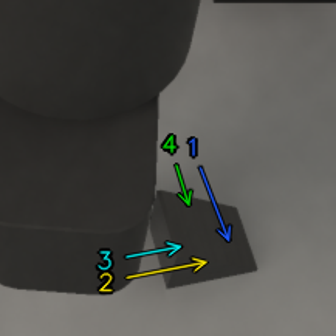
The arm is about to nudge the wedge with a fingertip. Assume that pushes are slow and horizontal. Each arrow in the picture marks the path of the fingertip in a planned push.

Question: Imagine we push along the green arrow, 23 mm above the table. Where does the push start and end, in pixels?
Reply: From (176, 164) to (188, 204)

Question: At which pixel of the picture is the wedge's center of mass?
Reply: (193, 239)

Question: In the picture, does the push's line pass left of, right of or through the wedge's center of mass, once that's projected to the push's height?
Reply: Through it

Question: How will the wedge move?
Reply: It slides along with almost no turn.
